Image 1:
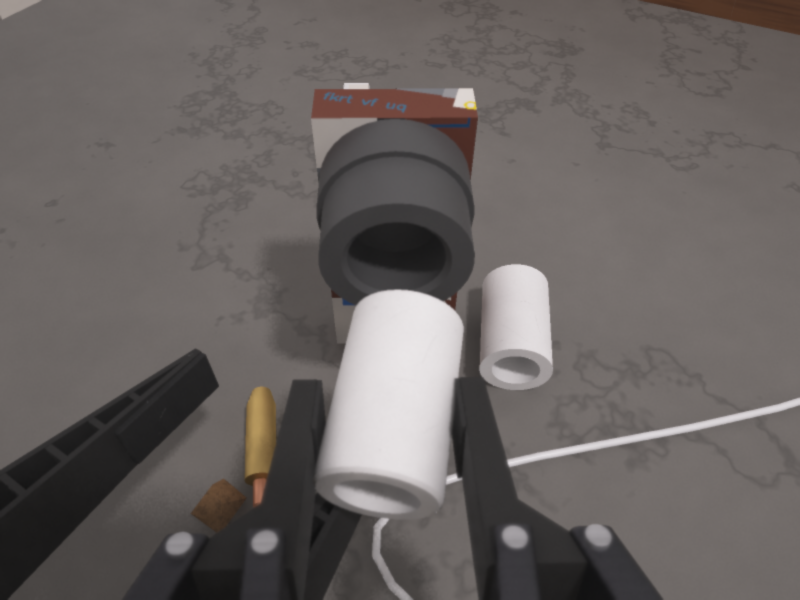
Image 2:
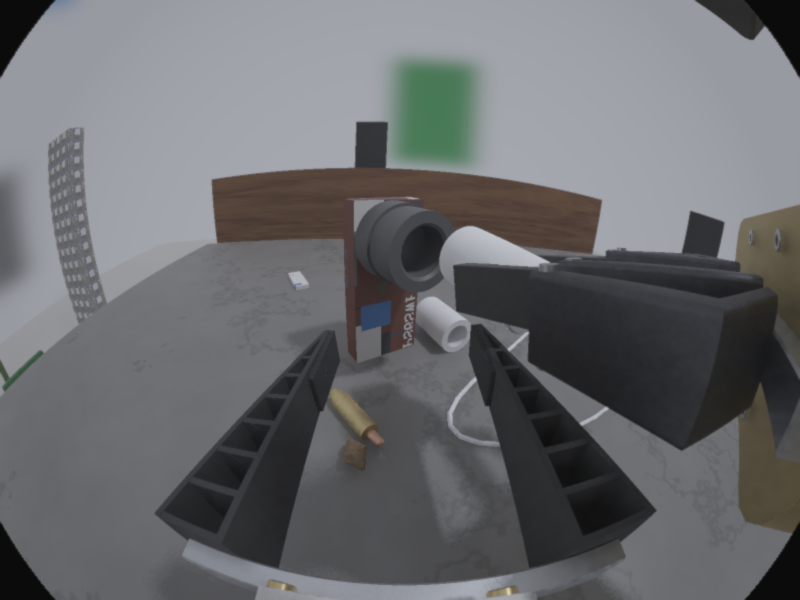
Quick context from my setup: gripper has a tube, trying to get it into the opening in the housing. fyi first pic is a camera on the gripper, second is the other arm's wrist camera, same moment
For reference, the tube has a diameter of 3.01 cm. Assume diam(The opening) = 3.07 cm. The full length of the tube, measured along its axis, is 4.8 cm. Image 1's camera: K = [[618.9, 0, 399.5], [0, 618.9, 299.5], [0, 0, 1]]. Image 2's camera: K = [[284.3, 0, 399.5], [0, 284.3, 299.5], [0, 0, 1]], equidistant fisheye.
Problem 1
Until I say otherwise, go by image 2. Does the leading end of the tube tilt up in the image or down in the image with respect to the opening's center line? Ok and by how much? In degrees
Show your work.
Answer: Leading end at (465, 255)
10 mm back along its center line: (477, 263)
If it were straight, that would be at (480, 261)
The difference has a component of 2.6 px down in the image
At about 2.13 px/mm, that's 2.6 / 2.13 = 1.2 mm
Its tail end leans asin(1.2 / 10) = 7° that way, so its leading end points up in the image
Answer: Up, 7 degrees

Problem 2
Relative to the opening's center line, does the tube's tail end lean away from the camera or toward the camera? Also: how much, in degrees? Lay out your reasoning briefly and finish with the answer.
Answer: If it were straight, the tube would be seen about 49° from end-on
It's seen about 41° from end-on
Its tail end leans 49 - 41 = 8° toward the camera, so its leading end points away from the camera
Answer: Toward, 8 degrees

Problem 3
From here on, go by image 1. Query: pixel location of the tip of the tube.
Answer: (408, 324)

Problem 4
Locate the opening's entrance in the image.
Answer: (396, 263)

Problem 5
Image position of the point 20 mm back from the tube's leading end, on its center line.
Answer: (396, 389)

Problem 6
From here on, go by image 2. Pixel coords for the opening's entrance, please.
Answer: (425, 252)

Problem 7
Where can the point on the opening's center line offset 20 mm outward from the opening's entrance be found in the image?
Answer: (449, 262)

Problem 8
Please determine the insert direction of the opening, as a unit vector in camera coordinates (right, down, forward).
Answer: [-0.55, -0.37, 0.75]

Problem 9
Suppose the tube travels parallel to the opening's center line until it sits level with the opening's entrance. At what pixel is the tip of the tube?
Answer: (429, 242)

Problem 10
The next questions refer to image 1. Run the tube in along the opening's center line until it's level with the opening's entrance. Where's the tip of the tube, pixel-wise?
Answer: (405, 250)

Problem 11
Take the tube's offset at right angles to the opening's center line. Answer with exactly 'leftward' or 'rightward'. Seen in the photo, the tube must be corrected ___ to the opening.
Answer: leftward
